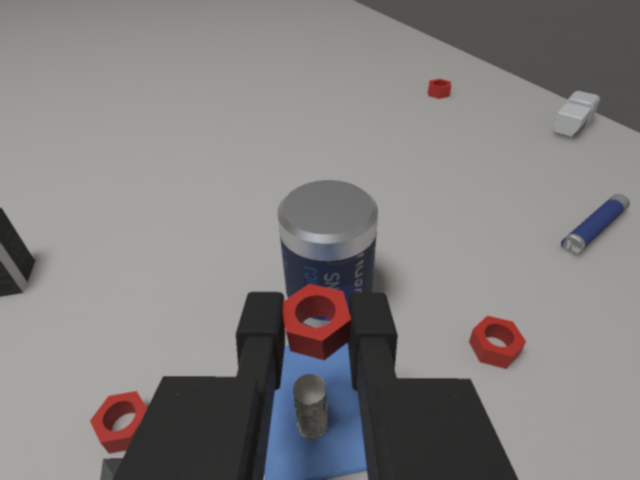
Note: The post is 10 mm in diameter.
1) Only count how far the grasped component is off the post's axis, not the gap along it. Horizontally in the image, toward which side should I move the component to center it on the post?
The left.

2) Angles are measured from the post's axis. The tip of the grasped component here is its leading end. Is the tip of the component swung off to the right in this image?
Yes.

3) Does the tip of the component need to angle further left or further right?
Further left

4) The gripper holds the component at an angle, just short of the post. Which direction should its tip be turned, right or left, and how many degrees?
Left, 3 degrees

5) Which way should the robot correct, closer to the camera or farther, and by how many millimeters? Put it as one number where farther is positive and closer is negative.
-2 mm

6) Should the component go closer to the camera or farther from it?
Closer

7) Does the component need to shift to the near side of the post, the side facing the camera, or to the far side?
near
